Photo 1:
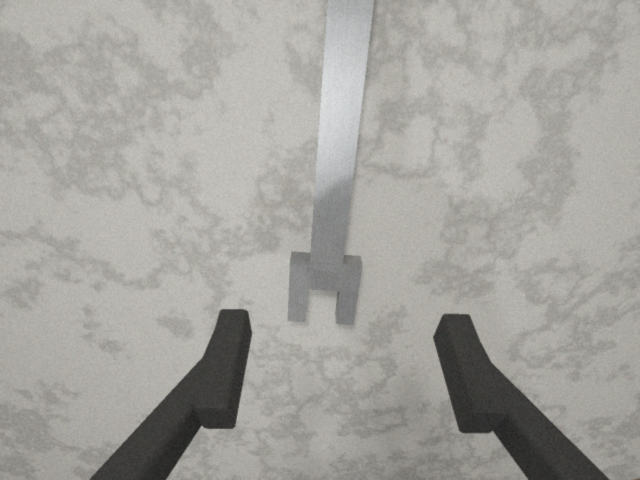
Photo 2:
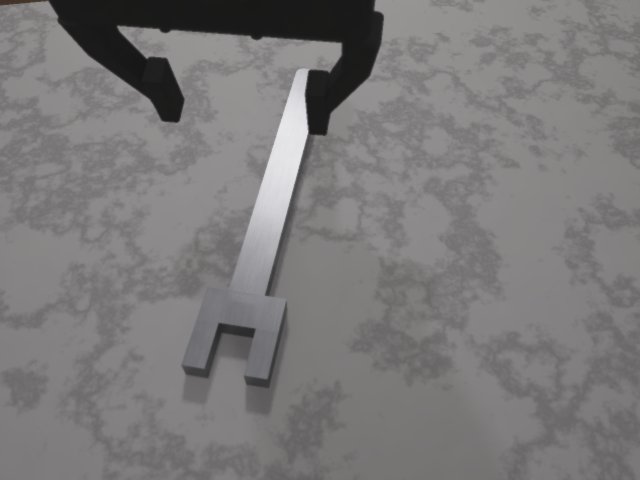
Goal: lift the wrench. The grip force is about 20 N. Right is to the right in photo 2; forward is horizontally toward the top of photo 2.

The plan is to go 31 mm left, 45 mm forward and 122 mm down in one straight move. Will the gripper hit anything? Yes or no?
Yes
